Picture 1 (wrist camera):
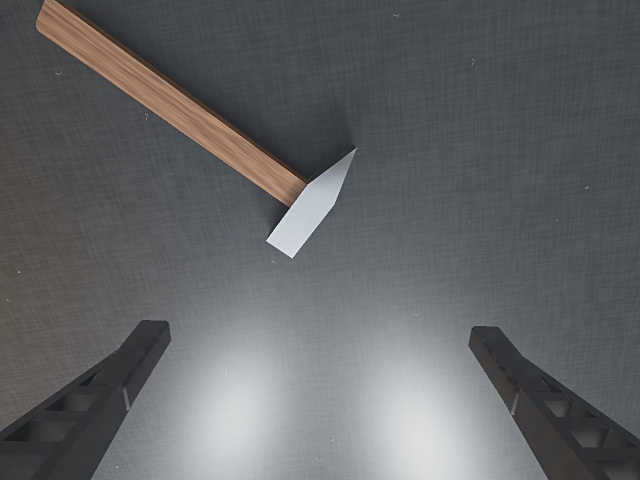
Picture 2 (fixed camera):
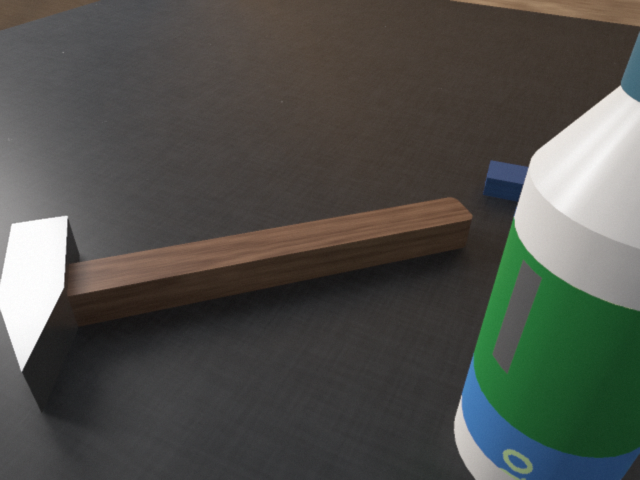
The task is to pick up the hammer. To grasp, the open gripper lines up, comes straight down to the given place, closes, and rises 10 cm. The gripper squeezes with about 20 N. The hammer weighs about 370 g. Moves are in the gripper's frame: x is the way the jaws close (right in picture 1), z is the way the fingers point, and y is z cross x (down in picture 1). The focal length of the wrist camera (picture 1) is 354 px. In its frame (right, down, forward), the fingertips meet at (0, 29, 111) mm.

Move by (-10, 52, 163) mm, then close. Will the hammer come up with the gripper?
No.
